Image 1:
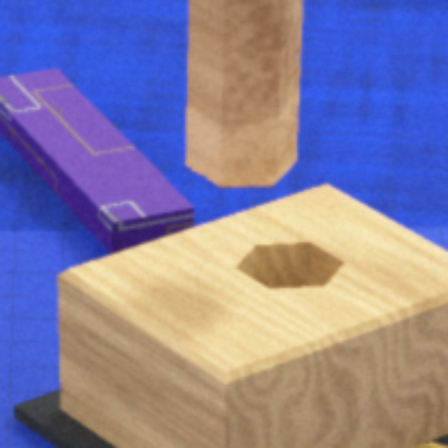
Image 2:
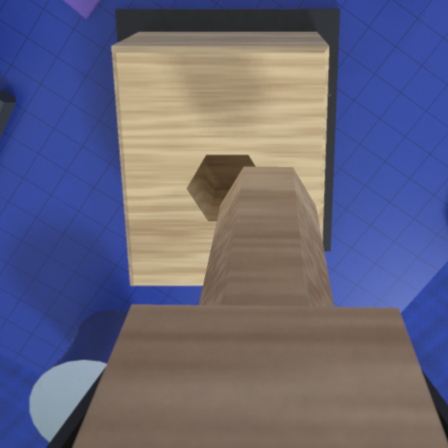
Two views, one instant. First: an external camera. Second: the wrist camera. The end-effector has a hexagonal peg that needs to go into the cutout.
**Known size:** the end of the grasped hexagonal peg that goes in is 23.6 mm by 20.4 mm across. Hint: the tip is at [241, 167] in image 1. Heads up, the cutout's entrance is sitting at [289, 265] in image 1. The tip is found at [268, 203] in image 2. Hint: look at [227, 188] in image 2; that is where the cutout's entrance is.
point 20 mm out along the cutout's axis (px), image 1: [291, 179]
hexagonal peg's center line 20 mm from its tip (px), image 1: [243, 80]
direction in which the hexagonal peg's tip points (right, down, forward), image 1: [-0.04, 0.83, 0.56]
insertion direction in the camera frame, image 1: [-0.02, 0.83, 0.55]
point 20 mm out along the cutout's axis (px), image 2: [222, 221]
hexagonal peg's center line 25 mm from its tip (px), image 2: [267, 258]
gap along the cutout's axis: 19.8 mm
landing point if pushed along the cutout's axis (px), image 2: [267, 173]
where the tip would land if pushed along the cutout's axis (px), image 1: [240, 251]
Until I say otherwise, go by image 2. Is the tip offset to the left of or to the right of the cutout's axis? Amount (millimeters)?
right, 11.0 mm
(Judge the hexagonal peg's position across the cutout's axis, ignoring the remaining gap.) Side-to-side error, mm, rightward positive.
11.0 mm
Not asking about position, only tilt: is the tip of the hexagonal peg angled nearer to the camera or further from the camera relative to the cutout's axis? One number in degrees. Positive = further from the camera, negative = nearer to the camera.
-1
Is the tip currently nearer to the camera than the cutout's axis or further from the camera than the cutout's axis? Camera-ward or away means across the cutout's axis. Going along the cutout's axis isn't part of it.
nearer
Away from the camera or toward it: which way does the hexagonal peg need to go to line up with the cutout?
away
